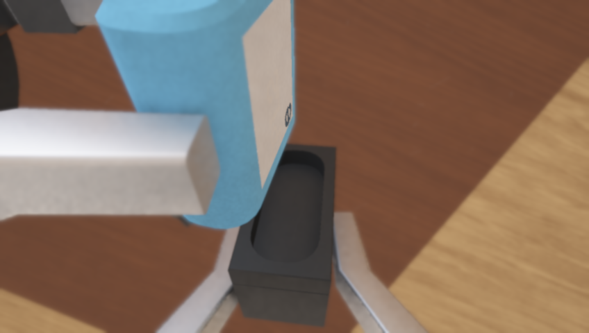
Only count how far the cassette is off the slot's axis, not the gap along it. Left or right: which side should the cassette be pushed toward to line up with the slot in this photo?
right
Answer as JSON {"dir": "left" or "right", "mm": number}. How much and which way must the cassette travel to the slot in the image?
{"dir": "right", "mm": 11.2}
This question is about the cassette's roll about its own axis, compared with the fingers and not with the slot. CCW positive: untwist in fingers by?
+9°
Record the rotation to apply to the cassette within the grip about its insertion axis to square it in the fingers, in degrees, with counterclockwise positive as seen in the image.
+9°
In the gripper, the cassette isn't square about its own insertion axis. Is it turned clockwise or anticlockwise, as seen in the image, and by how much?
clockwise, 9°
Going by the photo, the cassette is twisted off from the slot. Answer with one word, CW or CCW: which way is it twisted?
CW
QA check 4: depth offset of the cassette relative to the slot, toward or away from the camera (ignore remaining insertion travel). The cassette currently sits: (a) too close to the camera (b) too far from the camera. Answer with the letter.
a
